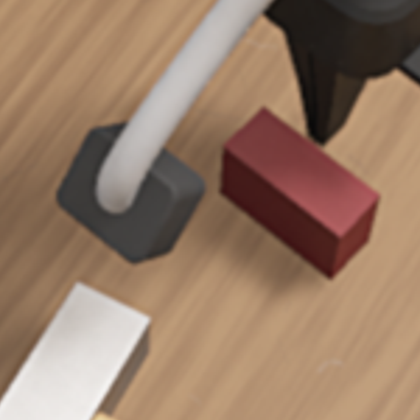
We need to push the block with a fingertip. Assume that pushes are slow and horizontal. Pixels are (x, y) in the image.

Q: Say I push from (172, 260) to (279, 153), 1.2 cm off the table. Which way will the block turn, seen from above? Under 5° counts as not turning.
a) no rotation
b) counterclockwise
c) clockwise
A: c
